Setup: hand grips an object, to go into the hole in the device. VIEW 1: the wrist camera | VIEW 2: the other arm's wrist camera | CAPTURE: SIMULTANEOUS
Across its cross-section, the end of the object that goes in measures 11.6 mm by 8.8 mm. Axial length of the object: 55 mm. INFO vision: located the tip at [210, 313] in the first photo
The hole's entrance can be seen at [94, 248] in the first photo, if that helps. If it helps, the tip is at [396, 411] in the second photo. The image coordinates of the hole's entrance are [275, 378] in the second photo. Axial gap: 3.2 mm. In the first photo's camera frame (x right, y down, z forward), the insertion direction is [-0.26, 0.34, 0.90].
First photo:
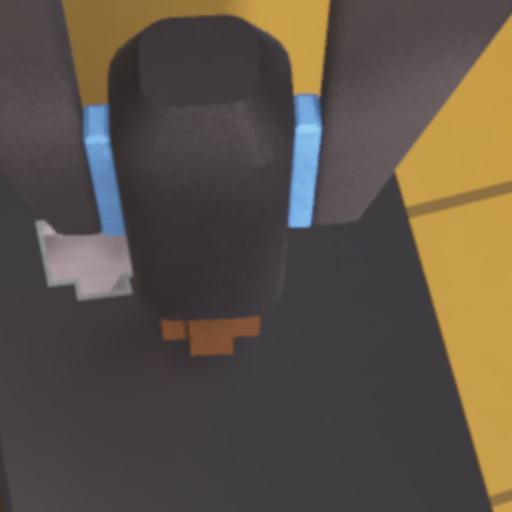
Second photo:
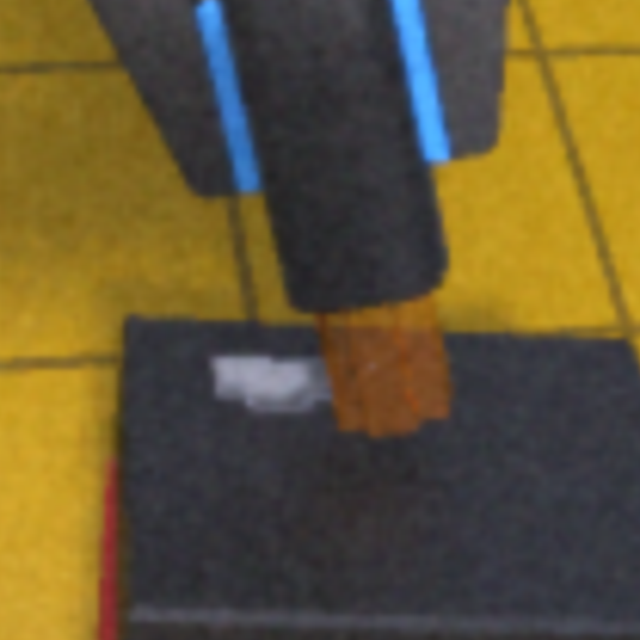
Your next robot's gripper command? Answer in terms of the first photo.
Swing the object's back end 18° to the right and 4° toward the bottom of the picture, pivoting on its tip. Roll it 12° anticlockwise, as seen from its back end. Shift the object 14 mm to the left and 8 mm toward the top of the picture. Then guide it straight in.
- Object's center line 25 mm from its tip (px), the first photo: [206, 220]
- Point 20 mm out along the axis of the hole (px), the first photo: [135, 182]
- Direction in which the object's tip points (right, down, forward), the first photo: [0.06, 0.42, 0.91]
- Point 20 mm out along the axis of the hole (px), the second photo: [294, 215]
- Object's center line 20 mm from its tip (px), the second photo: [360, 237]
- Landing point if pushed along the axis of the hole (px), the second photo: [393, 437]
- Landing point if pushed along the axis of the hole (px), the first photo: [202, 321]
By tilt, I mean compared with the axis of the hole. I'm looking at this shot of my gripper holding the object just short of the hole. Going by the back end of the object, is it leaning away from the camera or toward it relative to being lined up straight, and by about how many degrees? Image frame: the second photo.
Away from the camera, 5°
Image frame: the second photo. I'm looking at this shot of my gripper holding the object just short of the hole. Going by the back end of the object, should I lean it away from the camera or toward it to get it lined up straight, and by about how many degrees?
Toward the camera, 5°
